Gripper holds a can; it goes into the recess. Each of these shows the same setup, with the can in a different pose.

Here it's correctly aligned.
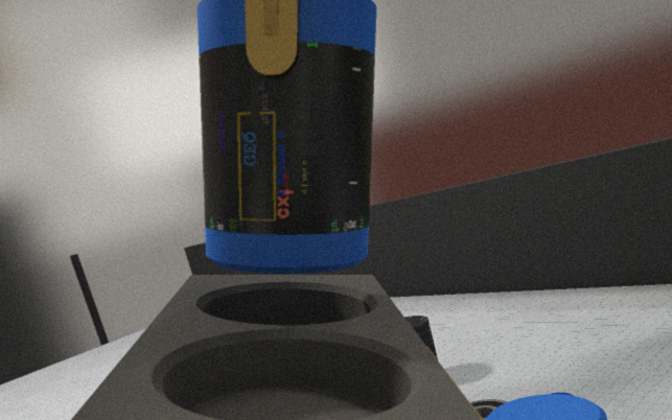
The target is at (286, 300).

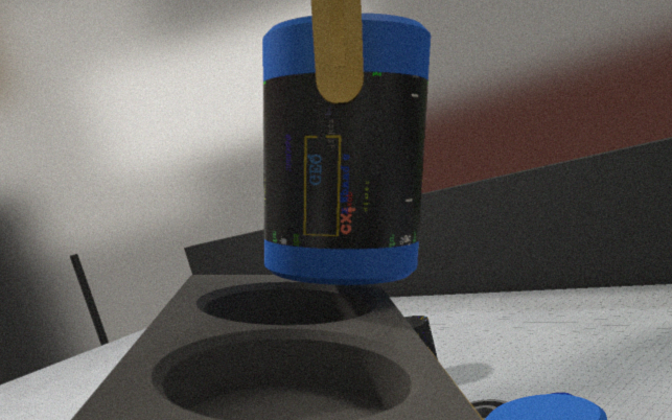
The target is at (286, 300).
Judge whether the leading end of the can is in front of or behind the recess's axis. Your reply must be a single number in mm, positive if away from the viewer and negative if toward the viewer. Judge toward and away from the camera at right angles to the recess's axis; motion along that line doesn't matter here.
+10.2

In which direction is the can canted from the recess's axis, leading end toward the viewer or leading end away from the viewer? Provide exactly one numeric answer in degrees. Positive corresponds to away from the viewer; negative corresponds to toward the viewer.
0

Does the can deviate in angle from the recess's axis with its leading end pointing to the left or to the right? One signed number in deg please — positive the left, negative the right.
0
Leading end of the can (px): (339, 270)
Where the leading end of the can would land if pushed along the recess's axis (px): (339, 293)
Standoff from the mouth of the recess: 7.2 mm

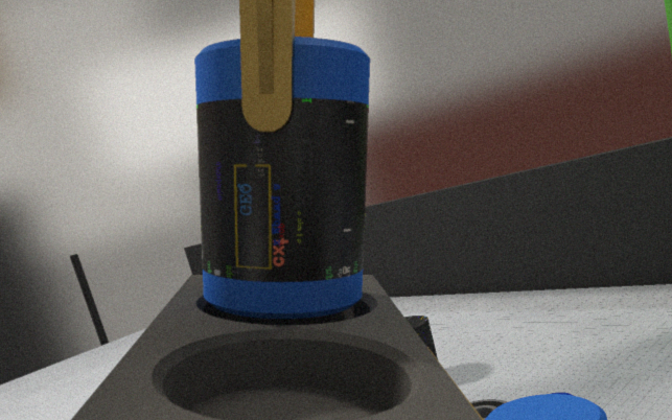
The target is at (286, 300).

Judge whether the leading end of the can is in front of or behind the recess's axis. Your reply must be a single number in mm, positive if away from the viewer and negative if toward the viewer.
+0.2

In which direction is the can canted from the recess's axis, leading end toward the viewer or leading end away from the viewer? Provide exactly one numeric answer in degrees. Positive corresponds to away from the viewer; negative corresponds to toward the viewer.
0

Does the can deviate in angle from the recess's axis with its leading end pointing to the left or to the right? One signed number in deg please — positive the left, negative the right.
0
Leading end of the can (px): (282, 299)
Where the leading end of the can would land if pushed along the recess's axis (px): (282, 300)
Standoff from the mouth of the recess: 0.1 mm

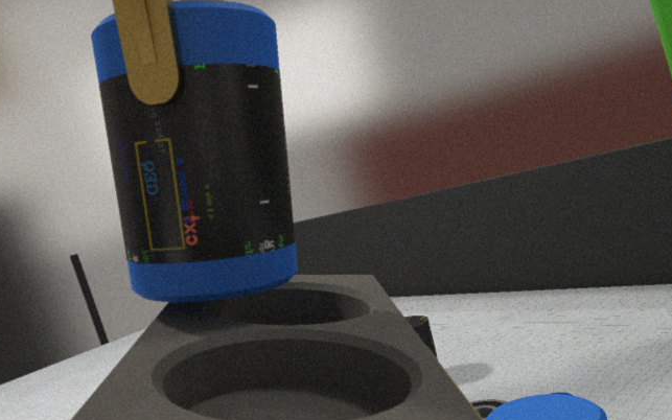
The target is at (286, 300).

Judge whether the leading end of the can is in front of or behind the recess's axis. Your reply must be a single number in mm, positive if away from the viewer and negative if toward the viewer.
-4.6

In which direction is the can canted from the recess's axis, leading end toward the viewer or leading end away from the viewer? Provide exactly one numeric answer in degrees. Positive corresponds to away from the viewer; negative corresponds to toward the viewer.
-1

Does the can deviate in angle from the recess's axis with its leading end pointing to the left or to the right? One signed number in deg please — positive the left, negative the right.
-5
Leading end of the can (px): (216, 284)
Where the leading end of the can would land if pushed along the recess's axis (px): (217, 305)
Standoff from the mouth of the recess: 6.2 mm
